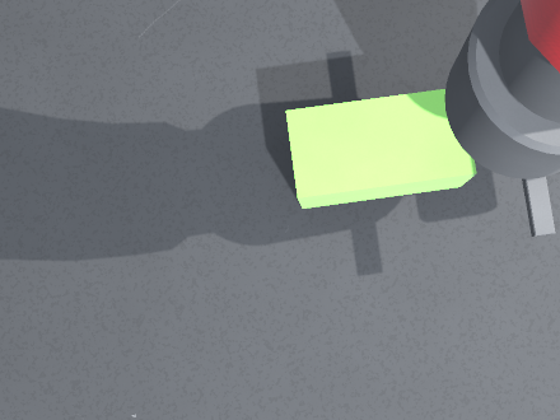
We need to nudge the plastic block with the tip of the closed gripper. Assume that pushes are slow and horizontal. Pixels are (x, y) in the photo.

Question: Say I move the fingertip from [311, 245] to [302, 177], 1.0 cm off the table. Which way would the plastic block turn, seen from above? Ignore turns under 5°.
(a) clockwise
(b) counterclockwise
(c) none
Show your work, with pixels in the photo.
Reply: In the photo, it goes mostly up.
The center of mass is at [378, 151]. Projected to the push's height, it's at [376, 155].
The push's line passes left of the center of mass.
Pushing up, left of the center of mass, turns it clockwise.
Answer: a
